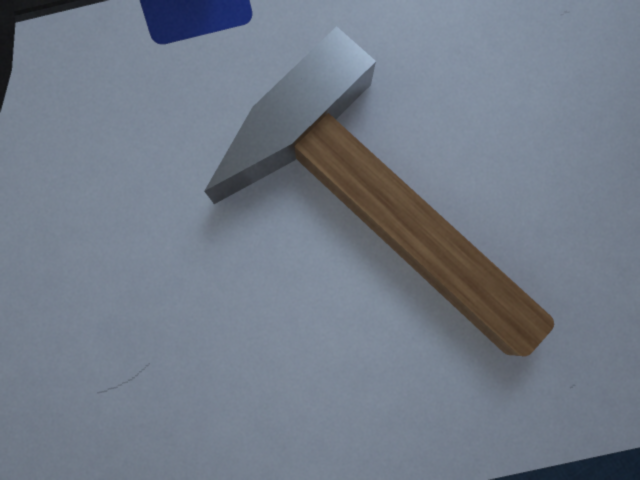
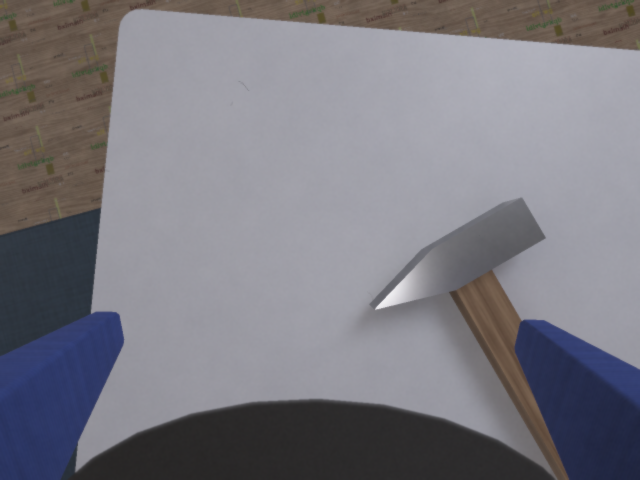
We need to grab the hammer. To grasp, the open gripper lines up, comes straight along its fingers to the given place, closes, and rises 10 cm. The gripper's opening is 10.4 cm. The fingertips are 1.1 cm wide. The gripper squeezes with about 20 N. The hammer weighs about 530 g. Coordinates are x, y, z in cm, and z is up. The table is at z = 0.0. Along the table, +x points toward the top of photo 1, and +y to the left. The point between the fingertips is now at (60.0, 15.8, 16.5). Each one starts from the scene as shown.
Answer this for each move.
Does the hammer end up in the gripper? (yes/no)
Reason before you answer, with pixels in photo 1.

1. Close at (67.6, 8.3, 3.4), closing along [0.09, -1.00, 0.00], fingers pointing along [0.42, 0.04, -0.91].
Open fingertips: (185, 40) and (397, 22)
Their height above the table: 3.4 cm
Way in: clear.
Between the pads: nothing. They close 0.5 cm short of it.
Answer: no

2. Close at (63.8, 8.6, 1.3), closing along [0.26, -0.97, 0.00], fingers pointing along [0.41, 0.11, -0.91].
Open fingertips: (189, 145) and (385, 95)
Their height above the table: 1.3 cm
Way in: clear.
The fingers overlap it by 1.8 cm from their tips.
They meet a corner or a slope.
That's too steep for friction to hold.
Answer: no
